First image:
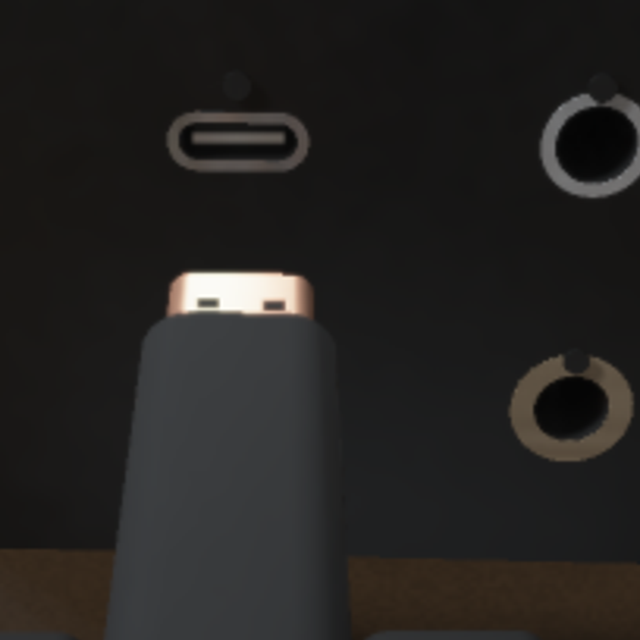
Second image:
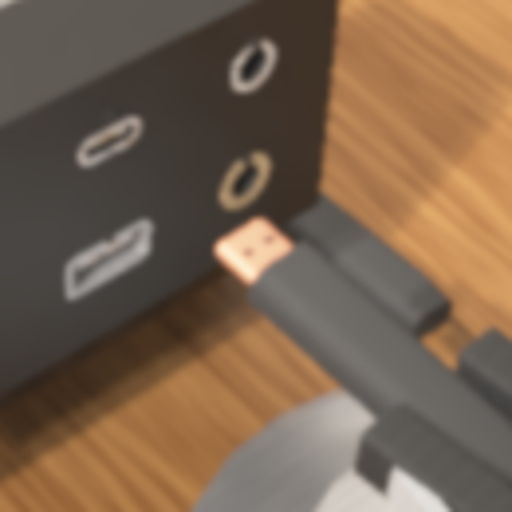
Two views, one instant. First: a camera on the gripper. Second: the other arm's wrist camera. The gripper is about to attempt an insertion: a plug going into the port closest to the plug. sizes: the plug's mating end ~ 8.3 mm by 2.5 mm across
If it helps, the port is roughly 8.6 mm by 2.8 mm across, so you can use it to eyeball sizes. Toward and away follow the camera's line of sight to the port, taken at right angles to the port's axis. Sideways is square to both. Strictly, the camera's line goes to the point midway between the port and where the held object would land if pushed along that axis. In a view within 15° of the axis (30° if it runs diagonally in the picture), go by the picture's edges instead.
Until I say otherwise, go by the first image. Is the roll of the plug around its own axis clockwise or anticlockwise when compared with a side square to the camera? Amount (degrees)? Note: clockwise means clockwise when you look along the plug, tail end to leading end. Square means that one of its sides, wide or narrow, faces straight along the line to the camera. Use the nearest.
anticlockwise, 1 degree
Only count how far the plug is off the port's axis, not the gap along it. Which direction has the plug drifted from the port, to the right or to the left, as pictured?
It has drifted to the right.
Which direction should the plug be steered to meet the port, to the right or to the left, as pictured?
It should be steered to the left.
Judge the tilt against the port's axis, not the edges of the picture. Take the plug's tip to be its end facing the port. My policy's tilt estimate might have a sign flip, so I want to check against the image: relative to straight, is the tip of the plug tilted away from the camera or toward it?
The tip is tilted toward the camera.
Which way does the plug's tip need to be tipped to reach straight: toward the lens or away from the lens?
Away from the lens, by 8°.
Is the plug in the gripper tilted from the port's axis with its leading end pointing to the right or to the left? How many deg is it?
left, 4 degrees
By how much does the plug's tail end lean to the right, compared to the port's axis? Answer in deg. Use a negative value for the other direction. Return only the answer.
4
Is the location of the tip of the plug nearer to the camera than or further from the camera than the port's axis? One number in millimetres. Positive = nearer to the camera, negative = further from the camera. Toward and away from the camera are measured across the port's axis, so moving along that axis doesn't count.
-0.8
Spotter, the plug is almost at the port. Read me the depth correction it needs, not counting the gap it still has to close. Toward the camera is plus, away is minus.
+0.8 mm
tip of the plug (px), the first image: (241, 290)
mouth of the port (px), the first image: (238, 141)
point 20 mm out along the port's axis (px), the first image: (216, 249)
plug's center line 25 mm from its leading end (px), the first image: (230, 598)
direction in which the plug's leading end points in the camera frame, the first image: [0.01, -0.57, 0.82]
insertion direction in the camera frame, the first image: [0.05, -0.44, 0.90]
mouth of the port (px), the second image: (109, 141)
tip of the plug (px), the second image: (238, 236)
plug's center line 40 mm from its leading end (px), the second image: (473, 447)
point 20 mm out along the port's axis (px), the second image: (211, 221)
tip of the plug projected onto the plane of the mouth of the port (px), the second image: (120, 142)
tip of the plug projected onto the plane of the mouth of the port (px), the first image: (262, 157)
